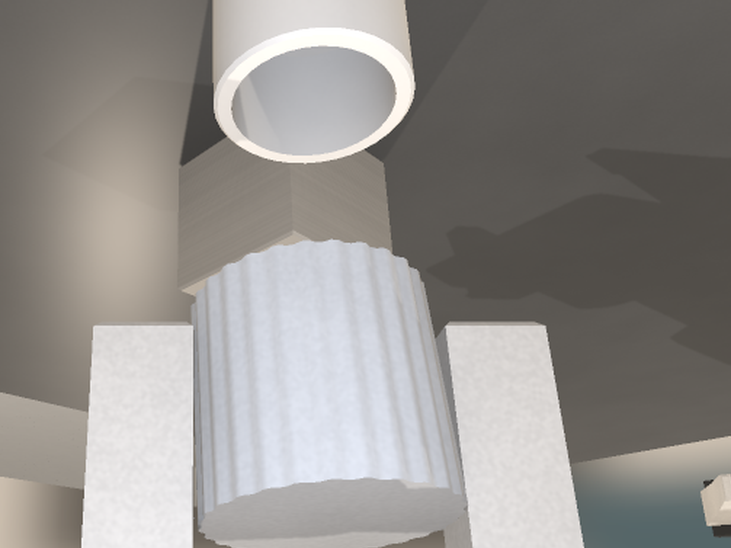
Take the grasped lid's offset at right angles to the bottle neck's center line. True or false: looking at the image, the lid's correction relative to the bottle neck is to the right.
True

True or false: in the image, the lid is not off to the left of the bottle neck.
False

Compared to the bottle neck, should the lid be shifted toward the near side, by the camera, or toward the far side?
Toward the near side, 11 mm.

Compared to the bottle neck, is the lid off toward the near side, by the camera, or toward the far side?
Toward the far side, 11 mm.

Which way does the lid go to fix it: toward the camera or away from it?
Toward the camera, 11 mm.

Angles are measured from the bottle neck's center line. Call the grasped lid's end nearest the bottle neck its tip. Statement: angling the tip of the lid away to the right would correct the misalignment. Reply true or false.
true

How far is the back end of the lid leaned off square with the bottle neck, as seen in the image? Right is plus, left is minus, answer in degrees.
3.0°

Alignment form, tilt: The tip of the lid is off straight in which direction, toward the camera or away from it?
The tip is off straight by 6.5° away from the camera.

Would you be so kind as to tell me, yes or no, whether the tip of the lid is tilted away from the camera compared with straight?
Yes
